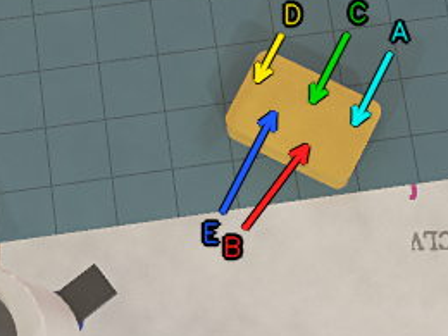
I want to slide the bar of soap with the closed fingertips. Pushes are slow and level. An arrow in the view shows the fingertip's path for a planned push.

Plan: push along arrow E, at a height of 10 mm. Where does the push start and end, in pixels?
From [222, 211] to [273, 114]

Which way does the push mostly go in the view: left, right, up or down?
up

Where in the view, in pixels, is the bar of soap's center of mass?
[302, 120]

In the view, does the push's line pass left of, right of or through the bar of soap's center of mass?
Left of it

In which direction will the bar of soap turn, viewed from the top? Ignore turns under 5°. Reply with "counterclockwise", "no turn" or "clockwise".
clockwise
